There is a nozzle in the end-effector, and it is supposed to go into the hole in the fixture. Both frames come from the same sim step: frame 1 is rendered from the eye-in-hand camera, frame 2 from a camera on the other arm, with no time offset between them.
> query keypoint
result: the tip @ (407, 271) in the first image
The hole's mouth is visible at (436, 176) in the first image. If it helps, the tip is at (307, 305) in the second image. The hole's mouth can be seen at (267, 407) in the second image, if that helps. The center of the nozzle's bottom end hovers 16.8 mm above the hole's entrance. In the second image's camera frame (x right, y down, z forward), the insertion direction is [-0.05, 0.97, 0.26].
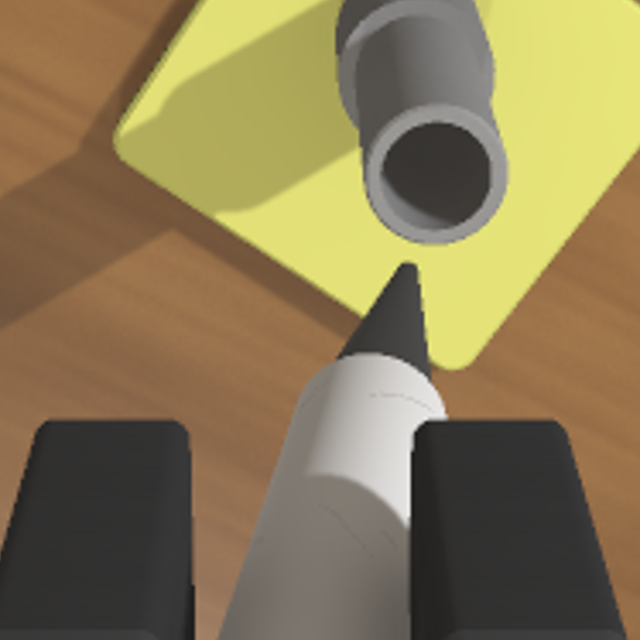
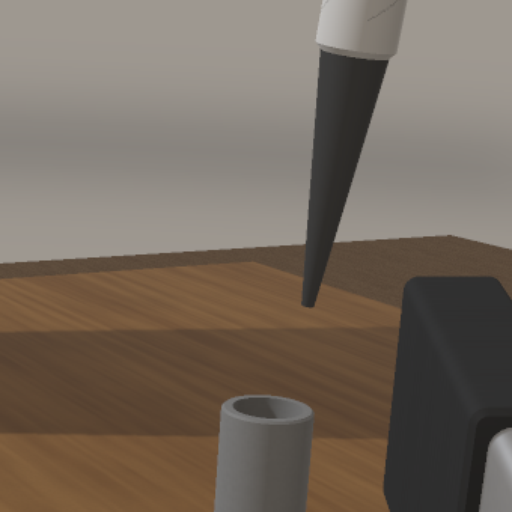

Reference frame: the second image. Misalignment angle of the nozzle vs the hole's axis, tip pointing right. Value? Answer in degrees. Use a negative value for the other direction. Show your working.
Tip at (307, 305)
30 mm back along its center line: (342, 119)
If it were straight, that would be at (323, 116)
The difference has a component of 18.8 px right
At about 6.59 px/mm, that's 18.8 / 6.59 = 2.9 mm
Its back end leans asin(2.9 / 30) = 6° that way, so its tip points left
So: -6

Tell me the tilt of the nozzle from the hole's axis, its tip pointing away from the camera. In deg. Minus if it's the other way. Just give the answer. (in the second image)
4

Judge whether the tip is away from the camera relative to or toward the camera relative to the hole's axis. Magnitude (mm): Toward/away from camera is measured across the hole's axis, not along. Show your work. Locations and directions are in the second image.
The second image: tip at (307, 305), hole at (267, 407)
The first image: tip at (407, 271), hole at (436, 176)
Let g be the gap along the axis, d the offset away from the second image's camera, and s the offset to the right in the second image
s ≈ 5.0 mm
In the second image it looks 16.8 mm out along the axis: 0.96 g + 0.29 d = 16.8
In the first image it looks 8.3 mm out along the axis: 0.3 g + 0.94 d + 0.19 s = 8.3
Solving: g = 16.8 mm, d = 2.5 mm
So: 2.5 mm away

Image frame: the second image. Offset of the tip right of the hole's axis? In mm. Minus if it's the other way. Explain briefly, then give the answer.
Tip at (307, 305), hole at (267, 407)
Gap along the axis ≈ 16.8 mm
Pushed straight in, it lands at (299, 405)
Its miss has a component of 31.2 px right
Scale that way ≈ 6.19 px/mm
Offset = 31.2 / 6.19 = 5.0 mm
So: 5.0
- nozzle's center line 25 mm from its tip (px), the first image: (386, 358)
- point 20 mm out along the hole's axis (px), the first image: (448, 238)
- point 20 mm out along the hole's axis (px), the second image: (277, 287)
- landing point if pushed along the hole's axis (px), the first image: (400, 217)

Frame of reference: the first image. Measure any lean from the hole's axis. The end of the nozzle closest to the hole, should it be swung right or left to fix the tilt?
It should be swung left.

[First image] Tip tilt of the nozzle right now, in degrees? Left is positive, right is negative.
-6°

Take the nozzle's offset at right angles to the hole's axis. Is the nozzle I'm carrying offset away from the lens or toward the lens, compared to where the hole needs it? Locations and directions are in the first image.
It's offset away from the lens.

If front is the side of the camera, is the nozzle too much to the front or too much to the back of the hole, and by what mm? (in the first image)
Too much to the back, 3.6 mm.
